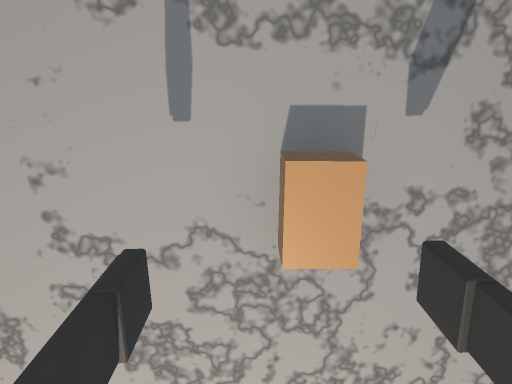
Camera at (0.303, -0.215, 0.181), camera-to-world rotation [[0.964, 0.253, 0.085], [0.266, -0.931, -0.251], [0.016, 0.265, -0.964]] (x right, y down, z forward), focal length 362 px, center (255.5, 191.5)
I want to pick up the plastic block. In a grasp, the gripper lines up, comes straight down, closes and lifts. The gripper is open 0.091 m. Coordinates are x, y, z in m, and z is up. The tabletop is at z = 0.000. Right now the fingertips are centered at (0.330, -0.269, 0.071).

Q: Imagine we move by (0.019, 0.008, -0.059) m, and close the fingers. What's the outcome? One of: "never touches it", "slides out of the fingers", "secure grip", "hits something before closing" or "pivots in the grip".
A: secure grip

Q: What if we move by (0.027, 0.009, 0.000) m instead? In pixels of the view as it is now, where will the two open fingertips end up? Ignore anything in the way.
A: (234, 273) and (503, 265)

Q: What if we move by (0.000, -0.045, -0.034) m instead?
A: (150, 328) and (347, 322)

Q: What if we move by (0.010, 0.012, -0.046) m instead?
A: (202, 211) and (402, 206)

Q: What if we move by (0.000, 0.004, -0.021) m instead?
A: (165, 243) and (398, 237)
